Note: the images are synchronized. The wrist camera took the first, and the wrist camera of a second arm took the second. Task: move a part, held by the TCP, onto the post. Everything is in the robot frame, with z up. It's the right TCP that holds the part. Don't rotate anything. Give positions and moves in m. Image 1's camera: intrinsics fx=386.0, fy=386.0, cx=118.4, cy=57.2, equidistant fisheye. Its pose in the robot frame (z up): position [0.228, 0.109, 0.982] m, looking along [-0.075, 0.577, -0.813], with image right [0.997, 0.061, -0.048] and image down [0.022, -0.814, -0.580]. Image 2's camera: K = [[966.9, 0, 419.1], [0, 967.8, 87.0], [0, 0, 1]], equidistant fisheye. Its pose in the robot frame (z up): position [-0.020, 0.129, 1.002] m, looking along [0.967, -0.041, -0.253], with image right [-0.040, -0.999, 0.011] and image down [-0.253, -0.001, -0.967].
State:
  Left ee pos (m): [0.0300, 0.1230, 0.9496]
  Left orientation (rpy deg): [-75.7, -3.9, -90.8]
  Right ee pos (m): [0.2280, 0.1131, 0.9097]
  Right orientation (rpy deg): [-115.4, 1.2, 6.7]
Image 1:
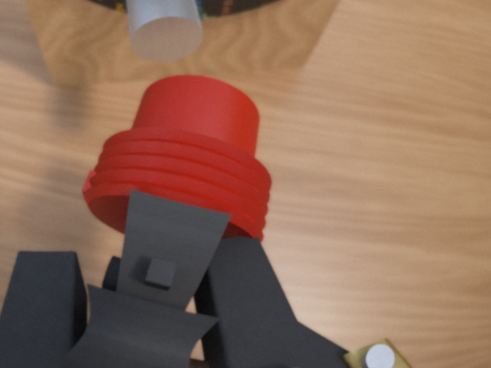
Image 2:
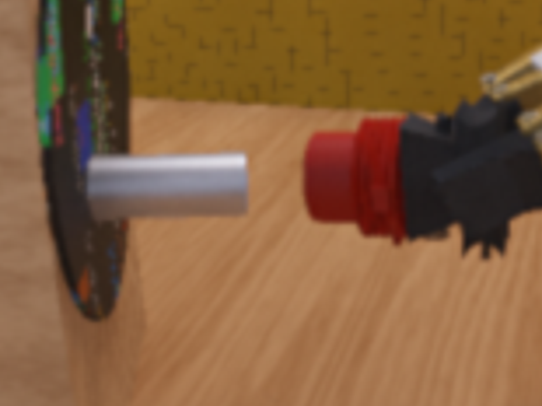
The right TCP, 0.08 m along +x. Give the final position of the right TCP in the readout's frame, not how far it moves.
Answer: [0.3080, 0.1131, 0.9097]
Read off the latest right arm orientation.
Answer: [-115.4, 1.2, 6.7]
